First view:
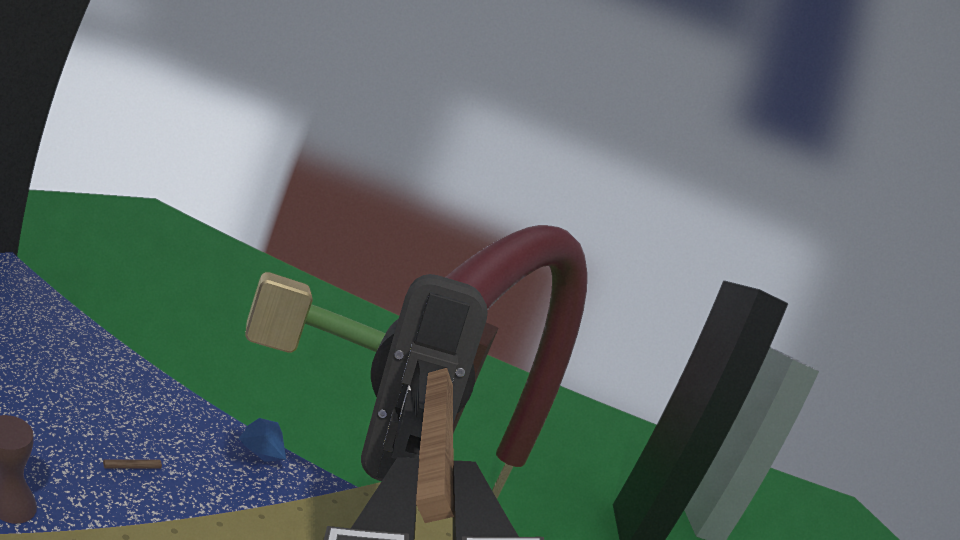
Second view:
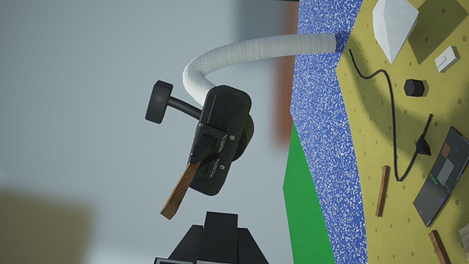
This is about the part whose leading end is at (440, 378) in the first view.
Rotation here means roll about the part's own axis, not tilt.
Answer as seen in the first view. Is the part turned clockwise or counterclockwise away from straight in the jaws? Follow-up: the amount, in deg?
21.0° counterclockwise
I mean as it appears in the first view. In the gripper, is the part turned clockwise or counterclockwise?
counterclockwise
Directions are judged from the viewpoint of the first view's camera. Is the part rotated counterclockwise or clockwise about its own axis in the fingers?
counterclockwise
